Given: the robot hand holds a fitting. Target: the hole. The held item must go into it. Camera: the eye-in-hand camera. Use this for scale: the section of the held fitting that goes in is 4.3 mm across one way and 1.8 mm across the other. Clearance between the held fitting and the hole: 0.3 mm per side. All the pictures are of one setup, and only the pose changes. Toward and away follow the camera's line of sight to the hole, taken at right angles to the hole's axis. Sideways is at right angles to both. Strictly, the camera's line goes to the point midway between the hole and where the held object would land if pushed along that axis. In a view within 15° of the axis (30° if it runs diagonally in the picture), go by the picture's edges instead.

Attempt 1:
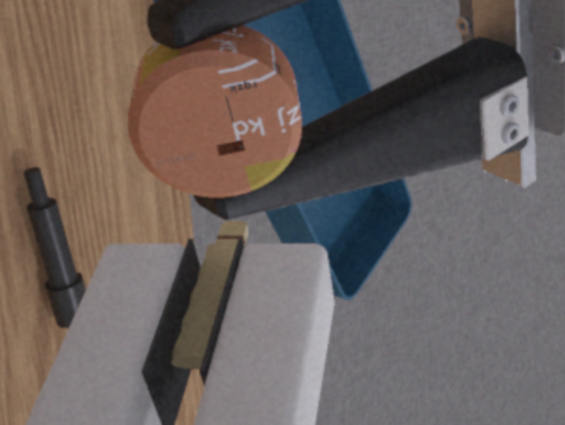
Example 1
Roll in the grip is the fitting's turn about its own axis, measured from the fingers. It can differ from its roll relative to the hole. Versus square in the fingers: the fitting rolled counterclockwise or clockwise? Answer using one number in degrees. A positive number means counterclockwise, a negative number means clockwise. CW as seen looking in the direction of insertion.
0.0
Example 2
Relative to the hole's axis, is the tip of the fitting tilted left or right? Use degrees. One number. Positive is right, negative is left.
12.5
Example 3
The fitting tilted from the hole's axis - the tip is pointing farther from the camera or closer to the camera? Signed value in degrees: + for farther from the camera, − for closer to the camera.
-9.0
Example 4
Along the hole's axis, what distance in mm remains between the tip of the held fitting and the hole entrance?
20.5 mm

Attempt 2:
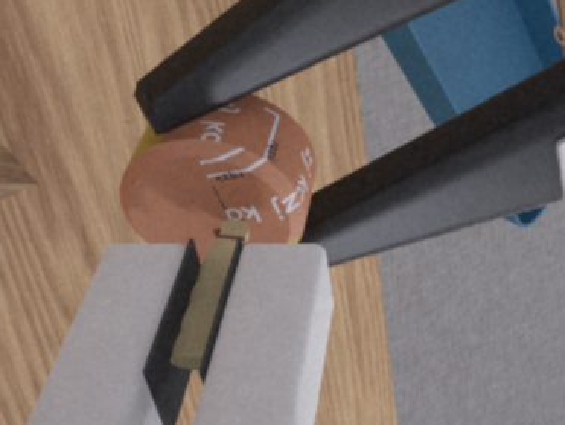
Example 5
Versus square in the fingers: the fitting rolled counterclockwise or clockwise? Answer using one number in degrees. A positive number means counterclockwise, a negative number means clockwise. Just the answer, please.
-9.0
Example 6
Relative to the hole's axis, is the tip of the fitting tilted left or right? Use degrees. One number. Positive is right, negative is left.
0.0
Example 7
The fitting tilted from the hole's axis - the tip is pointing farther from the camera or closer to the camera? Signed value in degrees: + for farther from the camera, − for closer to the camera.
0.0
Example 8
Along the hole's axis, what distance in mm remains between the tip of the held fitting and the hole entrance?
0.1 mm

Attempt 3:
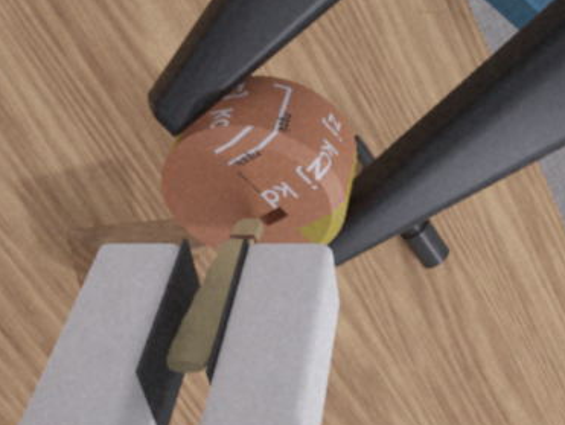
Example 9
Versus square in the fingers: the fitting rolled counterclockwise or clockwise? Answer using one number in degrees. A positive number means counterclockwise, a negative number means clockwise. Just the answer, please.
9.0
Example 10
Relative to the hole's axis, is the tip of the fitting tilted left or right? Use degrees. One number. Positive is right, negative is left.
6.0
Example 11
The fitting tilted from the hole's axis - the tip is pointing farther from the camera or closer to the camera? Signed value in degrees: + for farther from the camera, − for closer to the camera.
-5.4
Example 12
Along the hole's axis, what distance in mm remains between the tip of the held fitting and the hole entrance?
0.9 mm

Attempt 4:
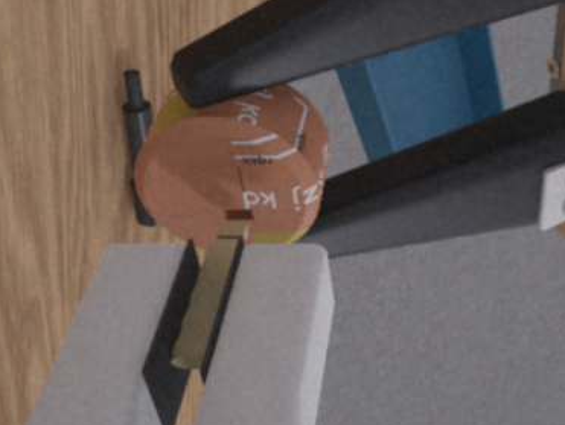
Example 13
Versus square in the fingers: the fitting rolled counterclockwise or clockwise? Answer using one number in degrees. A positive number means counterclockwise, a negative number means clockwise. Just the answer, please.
0.0
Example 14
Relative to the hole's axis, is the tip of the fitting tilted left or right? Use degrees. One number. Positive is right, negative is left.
0.0
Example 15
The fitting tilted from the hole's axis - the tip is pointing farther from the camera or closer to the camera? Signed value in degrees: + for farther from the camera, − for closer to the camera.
0.0
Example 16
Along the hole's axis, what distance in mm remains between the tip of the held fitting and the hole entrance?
2.1 mm

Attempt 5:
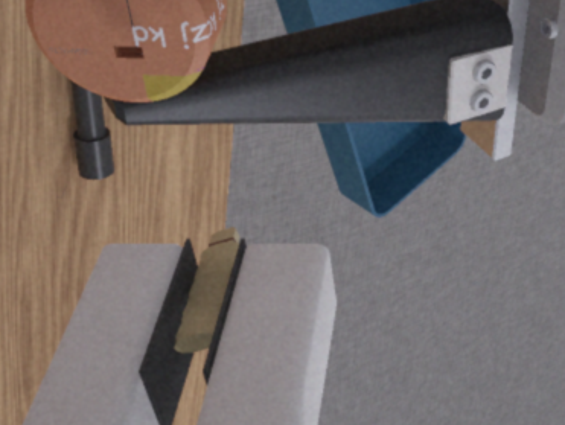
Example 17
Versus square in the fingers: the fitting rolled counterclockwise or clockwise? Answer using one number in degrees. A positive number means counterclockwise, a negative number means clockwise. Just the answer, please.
15.4
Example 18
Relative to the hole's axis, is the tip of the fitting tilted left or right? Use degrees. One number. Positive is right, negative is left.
-0.4
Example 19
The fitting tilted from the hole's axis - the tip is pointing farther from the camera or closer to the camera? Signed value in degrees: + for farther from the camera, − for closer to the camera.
10.9
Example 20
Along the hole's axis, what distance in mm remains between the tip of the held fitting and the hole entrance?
21.4 mm

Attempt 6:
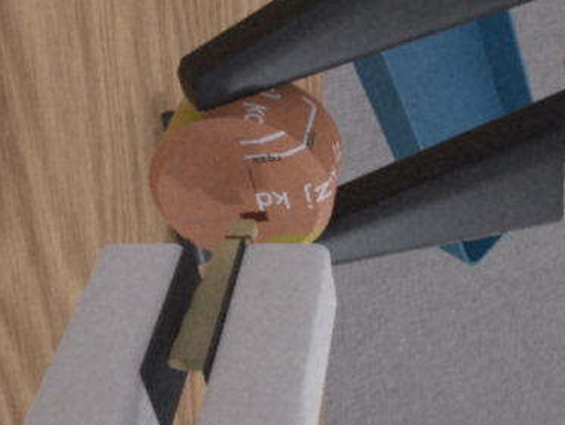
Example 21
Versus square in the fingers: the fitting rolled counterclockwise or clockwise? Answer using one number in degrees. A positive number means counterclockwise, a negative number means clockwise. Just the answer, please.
4.5
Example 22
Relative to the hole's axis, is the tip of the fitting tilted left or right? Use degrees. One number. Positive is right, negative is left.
3.2
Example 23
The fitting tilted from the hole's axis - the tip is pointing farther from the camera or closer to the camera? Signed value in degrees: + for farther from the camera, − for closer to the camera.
-5.8
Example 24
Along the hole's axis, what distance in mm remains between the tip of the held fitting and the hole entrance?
2.3 mm
